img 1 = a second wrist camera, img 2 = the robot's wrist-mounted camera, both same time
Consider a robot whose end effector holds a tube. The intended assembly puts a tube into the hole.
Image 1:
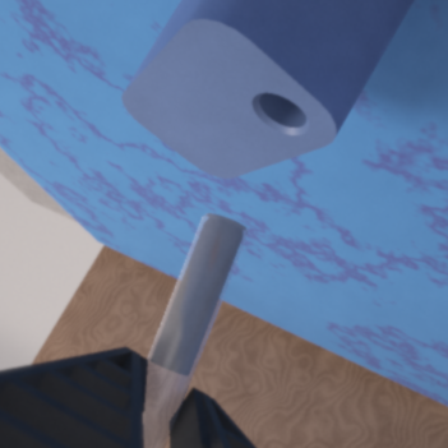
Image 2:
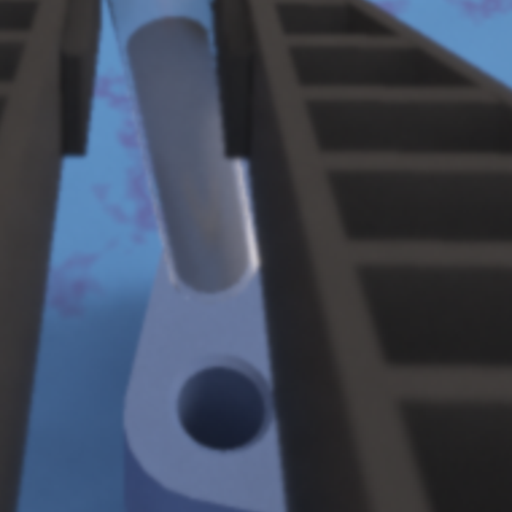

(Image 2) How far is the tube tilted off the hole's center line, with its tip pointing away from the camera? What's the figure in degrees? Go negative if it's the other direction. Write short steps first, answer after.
If it were straight, the tube would be seen about 37° from end-on
It's seen about 42° from end-on
Its tail end leans 42 - 37 = 5° away from the camera, so its tip points towards the camera
=> -5

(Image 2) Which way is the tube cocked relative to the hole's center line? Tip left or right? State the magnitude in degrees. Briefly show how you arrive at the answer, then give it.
Tip at x=213, y=269
30 mm back along its center line: x=177, y=89
If it were straight, that would be at x=222, y=102
The difference has a component of 46.9 px left
At about 8.64 px/mm, that's 46.9 / 8.64 = 5.4 mm
Its tail end leans asin(5.4 / 30) = 10° that way, so its tip points right
=> right, 10°
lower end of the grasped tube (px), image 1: x=226, y=222
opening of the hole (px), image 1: x=280, y=114
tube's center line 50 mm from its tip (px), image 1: x=149, y=419
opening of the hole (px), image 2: x=221, y=402
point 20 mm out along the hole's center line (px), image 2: x=226, y=315
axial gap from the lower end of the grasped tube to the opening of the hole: 29.3 mm
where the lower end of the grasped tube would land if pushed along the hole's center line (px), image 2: x=206, y=401
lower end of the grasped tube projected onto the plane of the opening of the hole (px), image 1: x=286, y=119
